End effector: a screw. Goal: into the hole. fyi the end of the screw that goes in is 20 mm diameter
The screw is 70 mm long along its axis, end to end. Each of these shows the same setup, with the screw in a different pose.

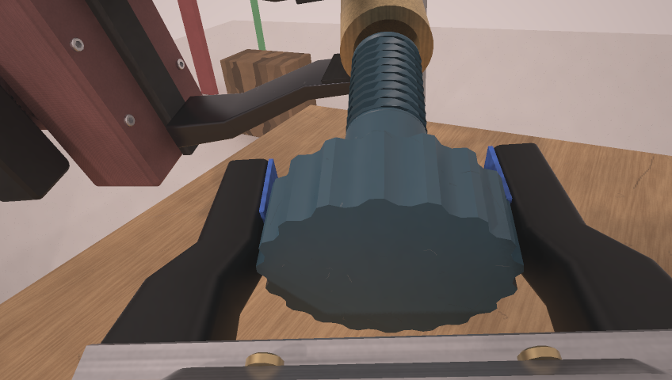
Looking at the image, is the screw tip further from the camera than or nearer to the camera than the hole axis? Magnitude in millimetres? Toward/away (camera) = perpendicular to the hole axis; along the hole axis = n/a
3 mm nearer
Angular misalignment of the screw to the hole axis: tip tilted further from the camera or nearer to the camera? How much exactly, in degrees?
3° nearer
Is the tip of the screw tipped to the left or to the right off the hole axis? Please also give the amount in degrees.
4° right
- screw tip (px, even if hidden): (385, 61)
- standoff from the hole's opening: 10 mm

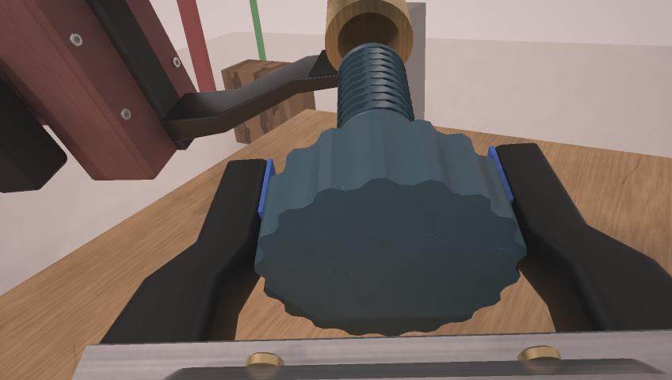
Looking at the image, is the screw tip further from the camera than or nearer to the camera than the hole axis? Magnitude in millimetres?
0 mm
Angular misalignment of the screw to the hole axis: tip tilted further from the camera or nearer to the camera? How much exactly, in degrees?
0°
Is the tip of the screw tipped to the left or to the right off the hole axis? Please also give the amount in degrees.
0°
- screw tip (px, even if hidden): (371, 72)
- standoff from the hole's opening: 18 mm

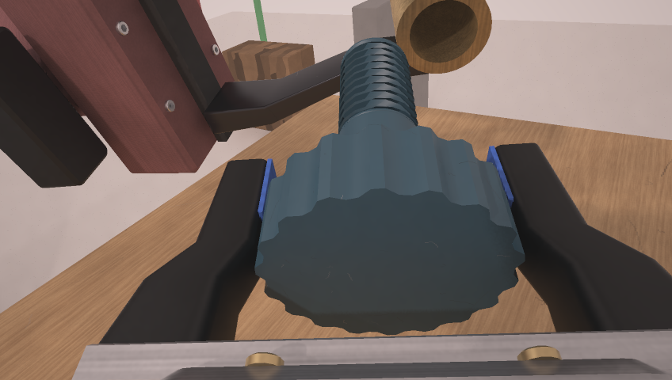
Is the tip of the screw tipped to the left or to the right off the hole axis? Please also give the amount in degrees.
1° right
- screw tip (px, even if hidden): (374, 67)
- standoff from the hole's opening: 13 mm

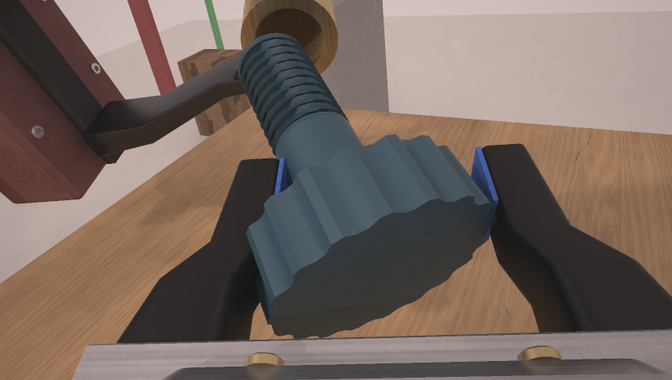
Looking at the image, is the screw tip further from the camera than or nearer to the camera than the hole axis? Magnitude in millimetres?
1 mm further
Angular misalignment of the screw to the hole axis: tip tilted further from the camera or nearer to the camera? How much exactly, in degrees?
5° nearer
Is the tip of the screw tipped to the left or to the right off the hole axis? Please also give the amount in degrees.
19° left
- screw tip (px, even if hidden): (270, 63)
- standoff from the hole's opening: 10 mm

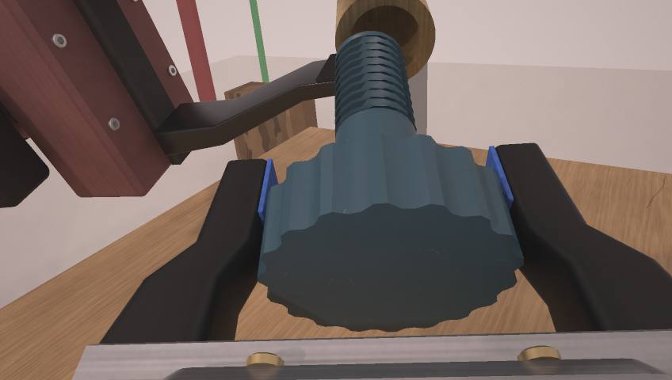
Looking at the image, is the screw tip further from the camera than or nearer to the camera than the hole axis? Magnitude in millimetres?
3 mm further
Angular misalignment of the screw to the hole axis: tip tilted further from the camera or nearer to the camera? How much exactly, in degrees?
9° nearer
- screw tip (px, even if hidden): (368, 60)
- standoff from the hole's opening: 3 mm

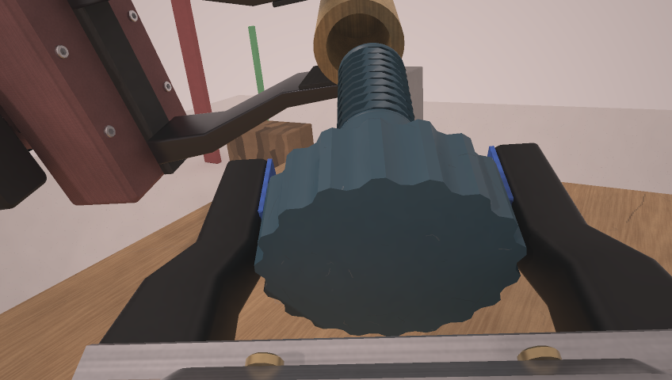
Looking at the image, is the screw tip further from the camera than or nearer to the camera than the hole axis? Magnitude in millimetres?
3 mm further
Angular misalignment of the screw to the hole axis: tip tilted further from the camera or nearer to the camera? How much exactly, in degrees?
8° nearer
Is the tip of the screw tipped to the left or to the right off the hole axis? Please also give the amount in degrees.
1° right
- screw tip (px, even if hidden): (371, 72)
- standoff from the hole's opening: 13 mm

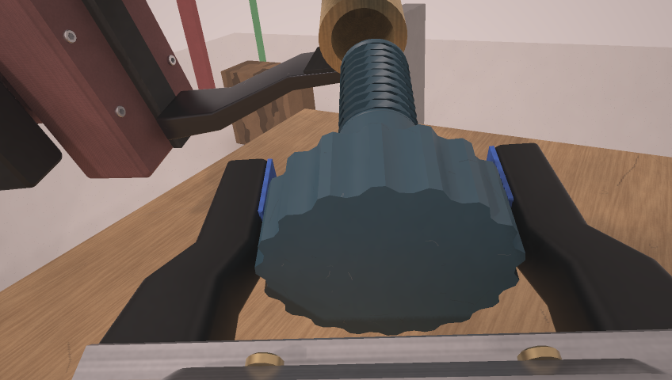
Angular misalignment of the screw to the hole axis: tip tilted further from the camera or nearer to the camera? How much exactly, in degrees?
2° nearer
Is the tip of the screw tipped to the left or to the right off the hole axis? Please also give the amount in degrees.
1° right
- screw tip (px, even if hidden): (373, 68)
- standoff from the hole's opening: 19 mm

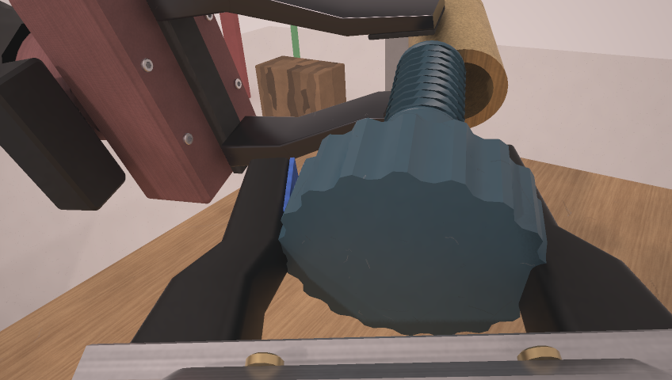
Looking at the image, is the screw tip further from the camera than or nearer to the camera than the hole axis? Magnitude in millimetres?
10 mm nearer
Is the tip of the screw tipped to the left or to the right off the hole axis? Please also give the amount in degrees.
7° right
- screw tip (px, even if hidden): (430, 70)
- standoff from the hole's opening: 1 mm
